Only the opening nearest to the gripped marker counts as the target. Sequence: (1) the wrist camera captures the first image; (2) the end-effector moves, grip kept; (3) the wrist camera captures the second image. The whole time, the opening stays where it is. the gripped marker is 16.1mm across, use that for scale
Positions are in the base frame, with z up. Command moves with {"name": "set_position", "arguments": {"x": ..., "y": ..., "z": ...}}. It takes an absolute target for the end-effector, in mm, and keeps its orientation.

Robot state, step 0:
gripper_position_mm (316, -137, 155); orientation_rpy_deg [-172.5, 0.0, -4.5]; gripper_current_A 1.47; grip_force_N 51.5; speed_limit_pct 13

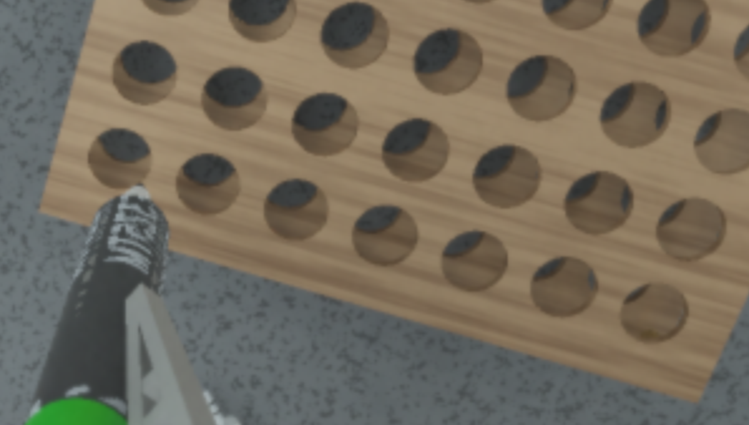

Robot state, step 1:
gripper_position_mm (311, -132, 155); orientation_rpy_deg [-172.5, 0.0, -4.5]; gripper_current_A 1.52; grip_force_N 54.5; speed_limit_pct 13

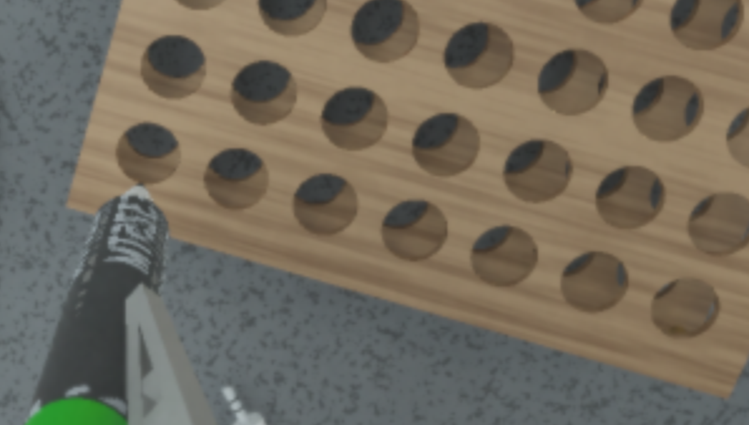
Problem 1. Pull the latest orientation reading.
[-172.5, 0.0, -4.5]
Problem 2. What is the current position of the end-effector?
(311, -132, 155)
